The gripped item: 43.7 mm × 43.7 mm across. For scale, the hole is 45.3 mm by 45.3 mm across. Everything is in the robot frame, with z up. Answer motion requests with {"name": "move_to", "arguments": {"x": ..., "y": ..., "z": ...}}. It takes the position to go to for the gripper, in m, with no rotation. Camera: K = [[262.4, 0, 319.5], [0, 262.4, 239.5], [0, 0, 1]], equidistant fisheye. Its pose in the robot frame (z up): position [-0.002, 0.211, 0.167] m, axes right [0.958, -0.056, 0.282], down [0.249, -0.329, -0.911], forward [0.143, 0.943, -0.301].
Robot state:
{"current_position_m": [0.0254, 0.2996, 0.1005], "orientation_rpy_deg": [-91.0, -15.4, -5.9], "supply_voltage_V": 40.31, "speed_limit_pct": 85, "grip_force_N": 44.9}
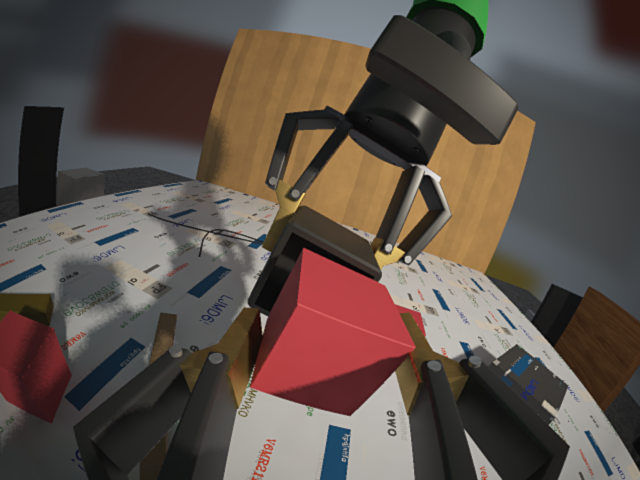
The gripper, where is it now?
[0.0254, 0.2996, 0.1005]
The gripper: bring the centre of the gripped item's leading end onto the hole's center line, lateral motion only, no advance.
{"name": "move_to", "arguments": {"x": 0.0181, "y": 0.3004, "z": 0.1025}}
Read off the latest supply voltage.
40.31 V
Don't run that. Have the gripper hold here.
{"name": "move_to", "arguments": {"x": 0.0254, "y": 0.2996, "z": 0.1005}}
